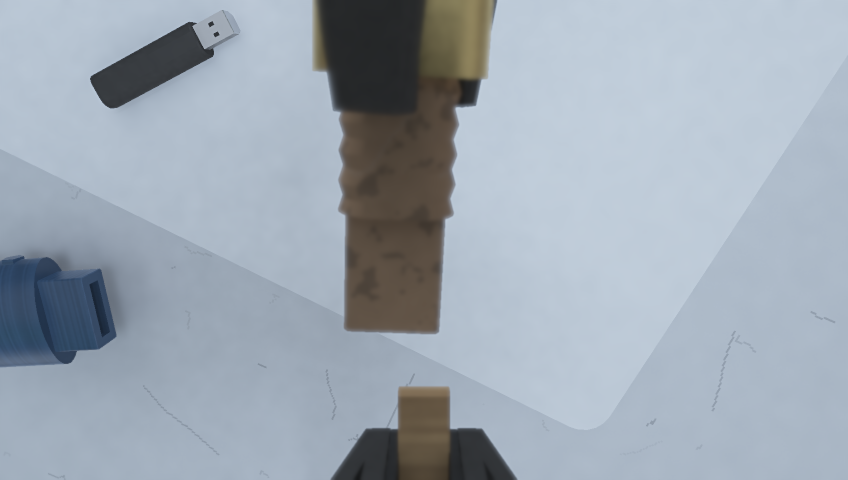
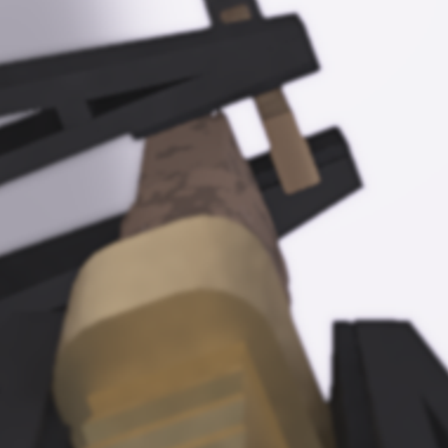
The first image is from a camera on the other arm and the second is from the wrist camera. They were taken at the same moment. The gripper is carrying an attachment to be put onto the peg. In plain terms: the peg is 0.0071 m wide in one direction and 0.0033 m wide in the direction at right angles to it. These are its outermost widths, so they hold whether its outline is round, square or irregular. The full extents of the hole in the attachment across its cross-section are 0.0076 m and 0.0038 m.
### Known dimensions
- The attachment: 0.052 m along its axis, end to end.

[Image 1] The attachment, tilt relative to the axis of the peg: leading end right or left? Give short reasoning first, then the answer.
Leading end at (392,321)
20 mm back along its center line: (398,157)
If it were straight, that would be at (391,155)
The difference has a component of 7.4 px right
At about 8.72 px/mm, that's 7.4 / 8.72 = 0.8 mm
Its rear end leans asin(0.8 / 20) = 2° that way, so its leading end points left
Answer: left
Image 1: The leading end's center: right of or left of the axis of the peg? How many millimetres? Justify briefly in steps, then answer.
Leading end at (392,321), peg at (423,391)
Gap along the axis ≈ 12.2 mm
Pushed straight on, it lands at (393,415)
Its miss has a component of 30.6 px left
Scale that way ≈ 7.64 px/mm
Offset = 30.6 / 7.64 = 4.0 mm
Answer: left, 4.0 mm
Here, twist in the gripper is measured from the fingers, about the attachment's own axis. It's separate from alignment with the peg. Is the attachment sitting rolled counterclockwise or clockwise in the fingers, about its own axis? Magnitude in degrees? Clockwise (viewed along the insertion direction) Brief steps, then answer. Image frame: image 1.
Across its leading end, its midline runs from (346,319) to (437,323)
Square in the fingers, that would run from (351,313) to (435,329)
So it's rolled about 22° counterclockwise
Answer: counterclockwise, 22 deg
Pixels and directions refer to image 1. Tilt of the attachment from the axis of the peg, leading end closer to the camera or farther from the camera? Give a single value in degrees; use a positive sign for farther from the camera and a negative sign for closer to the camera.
5
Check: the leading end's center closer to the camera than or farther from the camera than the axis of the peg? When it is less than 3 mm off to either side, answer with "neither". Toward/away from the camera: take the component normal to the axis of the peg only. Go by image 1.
closer
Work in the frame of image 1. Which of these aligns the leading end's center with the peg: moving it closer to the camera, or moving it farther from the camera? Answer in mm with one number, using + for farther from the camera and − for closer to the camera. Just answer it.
7.1
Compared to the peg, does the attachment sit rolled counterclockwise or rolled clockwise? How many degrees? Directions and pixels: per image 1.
counterclockwise, 1 deg
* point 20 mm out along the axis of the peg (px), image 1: (423,247)
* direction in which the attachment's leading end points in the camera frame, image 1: [-0.04, 0.96, 0.26]
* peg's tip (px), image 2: (290,152)
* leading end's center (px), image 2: (208,184)
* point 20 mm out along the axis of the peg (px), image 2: (320,228)
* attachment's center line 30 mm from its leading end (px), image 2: (202,372)
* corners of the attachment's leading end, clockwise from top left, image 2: (141,138), (226,107), (274,229), (190,259)
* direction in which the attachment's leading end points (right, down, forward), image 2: [0.00, -0.19, 0.98]
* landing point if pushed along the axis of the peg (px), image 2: (200,142)
